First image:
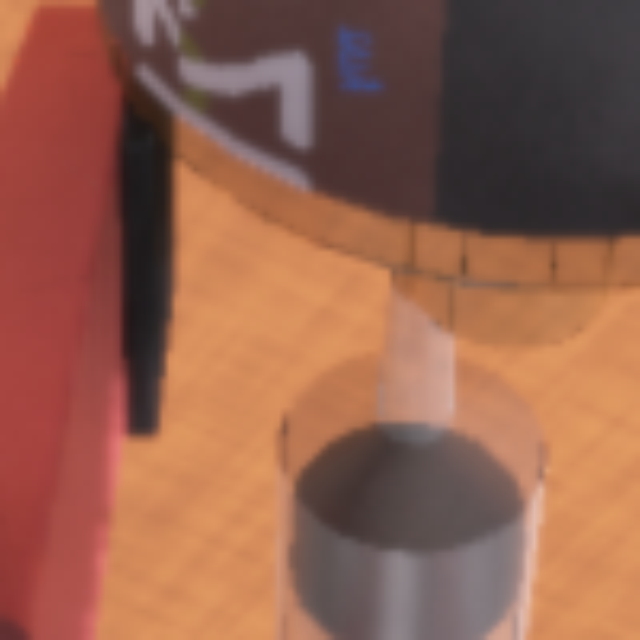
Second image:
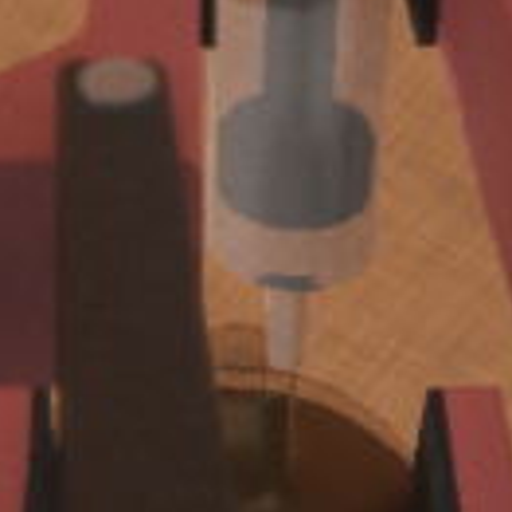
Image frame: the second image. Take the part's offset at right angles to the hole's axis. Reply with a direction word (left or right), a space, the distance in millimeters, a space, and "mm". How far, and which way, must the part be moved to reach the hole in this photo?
left 5.0 mm
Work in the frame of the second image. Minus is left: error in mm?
5.0 mm
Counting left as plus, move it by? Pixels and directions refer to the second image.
5.0 mm
